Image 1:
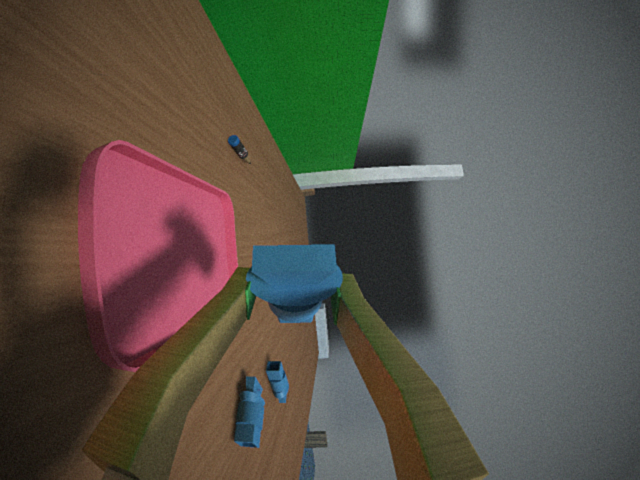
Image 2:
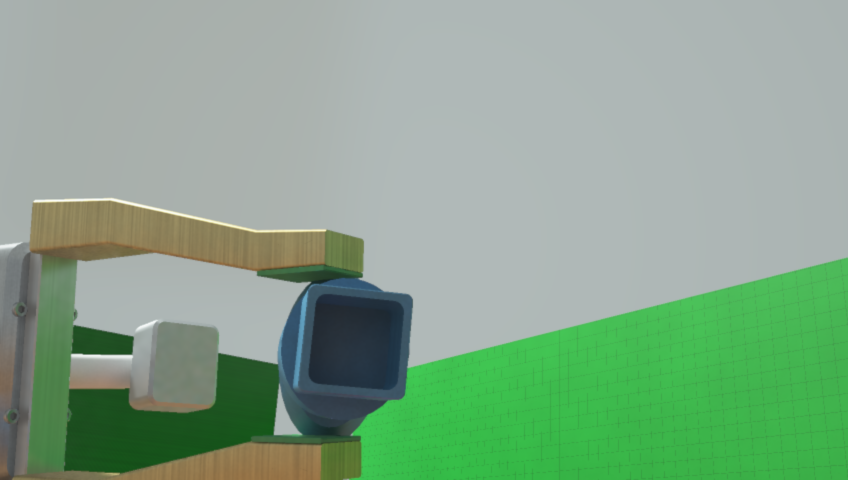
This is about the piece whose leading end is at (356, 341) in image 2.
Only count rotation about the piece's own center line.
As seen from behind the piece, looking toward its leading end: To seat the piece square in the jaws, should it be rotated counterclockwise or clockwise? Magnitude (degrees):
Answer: 5° clockwise
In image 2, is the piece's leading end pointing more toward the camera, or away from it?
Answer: Toward
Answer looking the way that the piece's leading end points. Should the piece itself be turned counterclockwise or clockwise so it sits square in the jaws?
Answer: Clockwise
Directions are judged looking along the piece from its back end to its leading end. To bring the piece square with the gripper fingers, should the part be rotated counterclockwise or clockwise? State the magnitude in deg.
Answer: 5° clockwise
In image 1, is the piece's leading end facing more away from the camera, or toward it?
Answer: Away
